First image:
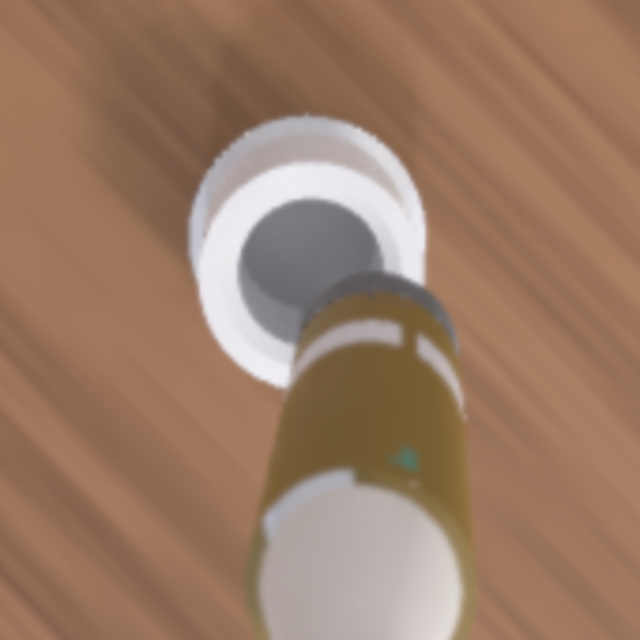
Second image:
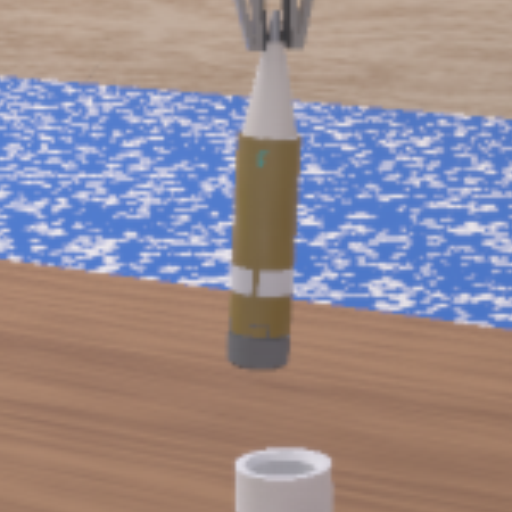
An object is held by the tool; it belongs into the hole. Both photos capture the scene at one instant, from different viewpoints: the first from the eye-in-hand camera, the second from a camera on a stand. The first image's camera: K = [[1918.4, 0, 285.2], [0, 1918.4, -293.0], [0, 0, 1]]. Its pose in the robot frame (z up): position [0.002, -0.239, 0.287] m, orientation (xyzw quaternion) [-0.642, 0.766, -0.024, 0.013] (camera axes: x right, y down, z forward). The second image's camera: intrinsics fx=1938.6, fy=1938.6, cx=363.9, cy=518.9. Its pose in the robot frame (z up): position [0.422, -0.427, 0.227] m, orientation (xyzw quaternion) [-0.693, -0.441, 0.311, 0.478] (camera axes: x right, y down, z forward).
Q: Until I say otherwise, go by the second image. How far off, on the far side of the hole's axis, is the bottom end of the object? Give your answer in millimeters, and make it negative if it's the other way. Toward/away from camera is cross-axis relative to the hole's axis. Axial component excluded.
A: -0.5
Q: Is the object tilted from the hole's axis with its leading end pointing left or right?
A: left
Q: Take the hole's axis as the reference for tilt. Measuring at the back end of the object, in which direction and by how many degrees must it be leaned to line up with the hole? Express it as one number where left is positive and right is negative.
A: +5°
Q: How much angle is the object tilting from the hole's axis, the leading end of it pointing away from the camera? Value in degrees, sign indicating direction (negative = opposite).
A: -1
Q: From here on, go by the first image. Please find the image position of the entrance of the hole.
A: (311, 276)
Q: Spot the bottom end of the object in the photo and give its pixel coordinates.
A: (378, 351)
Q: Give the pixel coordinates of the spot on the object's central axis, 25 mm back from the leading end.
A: (372, 426)
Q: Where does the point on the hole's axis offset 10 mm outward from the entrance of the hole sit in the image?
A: (313, 297)
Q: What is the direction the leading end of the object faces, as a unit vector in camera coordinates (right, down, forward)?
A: [0.07, 0.06, 1.00]
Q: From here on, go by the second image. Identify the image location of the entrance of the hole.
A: (283, 463)
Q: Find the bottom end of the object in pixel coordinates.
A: (257, 363)
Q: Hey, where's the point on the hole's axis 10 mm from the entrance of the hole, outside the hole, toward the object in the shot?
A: (282, 429)
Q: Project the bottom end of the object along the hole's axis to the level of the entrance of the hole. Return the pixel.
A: (260, 464)
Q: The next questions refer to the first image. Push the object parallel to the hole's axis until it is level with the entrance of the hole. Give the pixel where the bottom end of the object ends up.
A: (363, 282)
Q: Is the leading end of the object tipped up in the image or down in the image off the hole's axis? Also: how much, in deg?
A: 0 degrees
